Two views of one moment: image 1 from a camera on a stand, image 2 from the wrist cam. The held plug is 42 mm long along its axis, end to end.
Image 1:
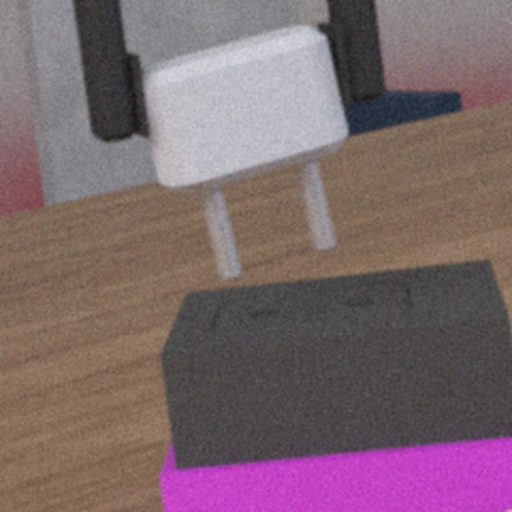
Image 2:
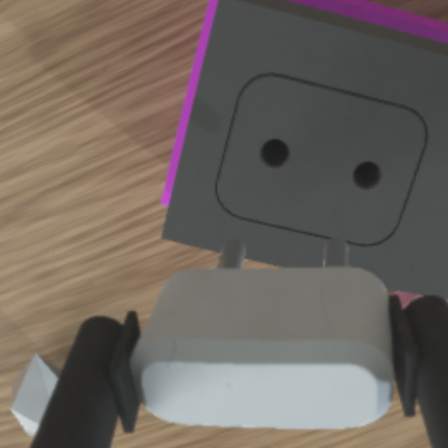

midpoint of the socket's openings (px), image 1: [311, 308]
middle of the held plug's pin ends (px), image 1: [279, 263]
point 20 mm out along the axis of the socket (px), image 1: [298, 208]
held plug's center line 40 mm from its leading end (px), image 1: [229, 58]
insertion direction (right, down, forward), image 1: [0.13, 0.98, 0.12]
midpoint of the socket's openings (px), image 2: [321, 164]
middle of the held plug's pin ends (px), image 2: [285, 247]
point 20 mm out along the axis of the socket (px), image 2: [331, 204]
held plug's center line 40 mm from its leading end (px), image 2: [259, 388]
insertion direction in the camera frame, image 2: [-0.02, -0.20, 0.98]
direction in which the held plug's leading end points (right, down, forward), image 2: [0.10, -0.24, 0.97]
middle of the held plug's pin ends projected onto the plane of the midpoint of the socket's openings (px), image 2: [283, 219]
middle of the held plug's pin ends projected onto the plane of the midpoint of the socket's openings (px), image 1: [287, 327]
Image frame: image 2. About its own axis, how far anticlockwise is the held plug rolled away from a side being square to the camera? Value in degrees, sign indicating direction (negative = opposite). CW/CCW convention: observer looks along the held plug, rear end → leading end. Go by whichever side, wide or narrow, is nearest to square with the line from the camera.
13
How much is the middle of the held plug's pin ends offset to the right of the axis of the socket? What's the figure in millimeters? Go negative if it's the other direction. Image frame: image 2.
-9.1
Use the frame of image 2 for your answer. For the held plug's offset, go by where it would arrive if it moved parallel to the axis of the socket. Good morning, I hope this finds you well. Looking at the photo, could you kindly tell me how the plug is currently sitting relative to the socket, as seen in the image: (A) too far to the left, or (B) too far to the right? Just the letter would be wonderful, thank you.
A
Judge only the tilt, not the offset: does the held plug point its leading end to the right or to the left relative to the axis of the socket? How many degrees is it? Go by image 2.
right, 7°
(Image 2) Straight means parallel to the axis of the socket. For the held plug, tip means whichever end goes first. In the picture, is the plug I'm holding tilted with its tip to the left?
No
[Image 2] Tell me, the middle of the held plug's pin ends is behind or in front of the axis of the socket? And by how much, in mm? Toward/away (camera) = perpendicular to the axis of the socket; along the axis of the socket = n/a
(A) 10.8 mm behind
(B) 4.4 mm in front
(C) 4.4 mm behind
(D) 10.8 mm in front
A
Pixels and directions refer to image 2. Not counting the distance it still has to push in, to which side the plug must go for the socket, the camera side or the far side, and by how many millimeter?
To the camera side, 10.8 mm.
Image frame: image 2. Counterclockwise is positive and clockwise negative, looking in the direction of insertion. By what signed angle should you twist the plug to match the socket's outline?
-19°
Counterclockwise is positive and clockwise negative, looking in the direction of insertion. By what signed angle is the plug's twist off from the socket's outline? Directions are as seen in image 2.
+19°
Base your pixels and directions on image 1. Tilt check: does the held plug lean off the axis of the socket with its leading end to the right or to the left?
right
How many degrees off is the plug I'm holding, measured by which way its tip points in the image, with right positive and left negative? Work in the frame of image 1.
6°
